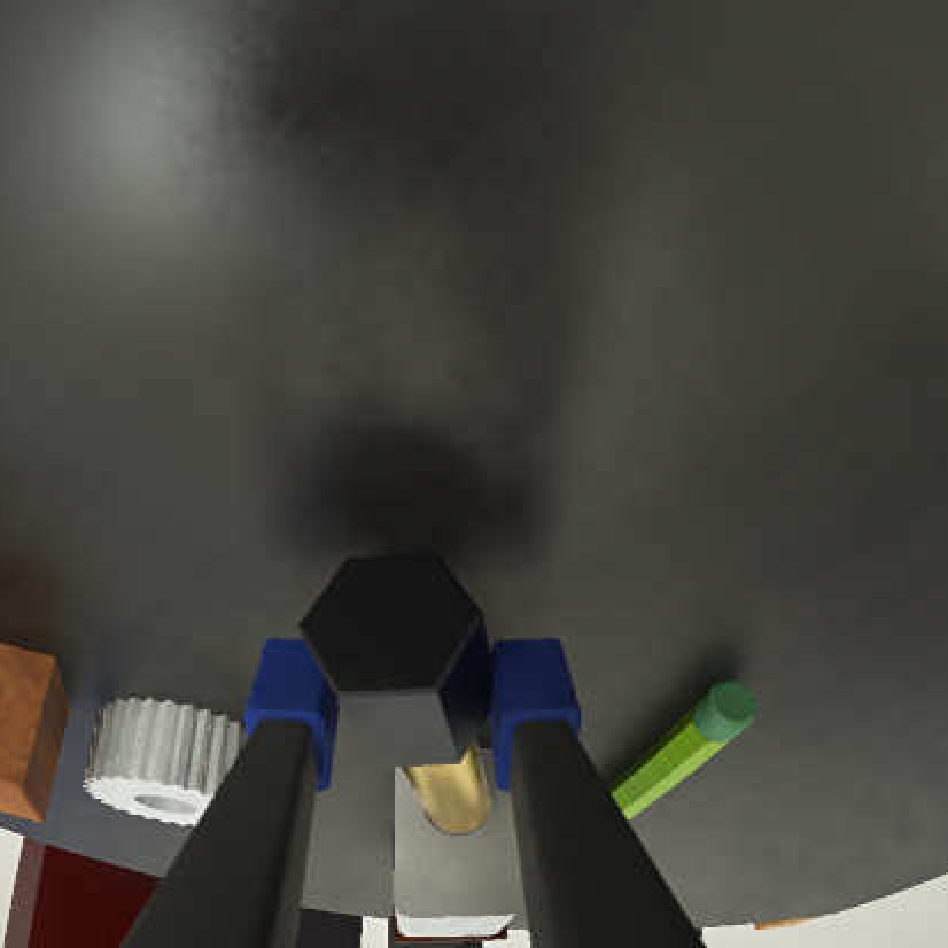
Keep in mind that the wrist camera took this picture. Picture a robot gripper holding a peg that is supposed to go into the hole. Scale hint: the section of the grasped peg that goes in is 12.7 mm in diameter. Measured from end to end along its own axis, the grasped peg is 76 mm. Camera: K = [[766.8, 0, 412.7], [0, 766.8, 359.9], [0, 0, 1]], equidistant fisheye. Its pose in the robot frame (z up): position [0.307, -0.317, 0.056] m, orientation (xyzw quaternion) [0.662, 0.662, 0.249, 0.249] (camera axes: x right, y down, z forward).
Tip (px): (458, 803)
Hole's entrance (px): (456, 803)
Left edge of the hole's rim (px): (423, 798)
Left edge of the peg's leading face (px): (426, 799)
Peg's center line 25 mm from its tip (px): (442, 764)
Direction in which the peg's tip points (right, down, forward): [0.15, 0.75, 0.65]
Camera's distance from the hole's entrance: 16.1 cm
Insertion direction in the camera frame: [0.00, 0.75, 0.66]
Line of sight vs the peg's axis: 17°
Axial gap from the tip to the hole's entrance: 4.1 mm
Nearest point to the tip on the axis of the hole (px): (457, 798)
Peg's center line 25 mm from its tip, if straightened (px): (465, 764)

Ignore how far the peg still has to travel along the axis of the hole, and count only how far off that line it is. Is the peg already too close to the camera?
Yes

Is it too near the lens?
Yes

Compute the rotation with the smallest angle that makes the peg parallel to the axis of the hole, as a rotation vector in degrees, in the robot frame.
[0, 0, -9]

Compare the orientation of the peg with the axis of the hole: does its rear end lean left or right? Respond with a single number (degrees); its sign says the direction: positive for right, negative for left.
-9

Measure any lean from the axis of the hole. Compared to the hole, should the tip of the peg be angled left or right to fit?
Left.

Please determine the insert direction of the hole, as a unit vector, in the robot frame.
[1.00, 0.00, 0.00]
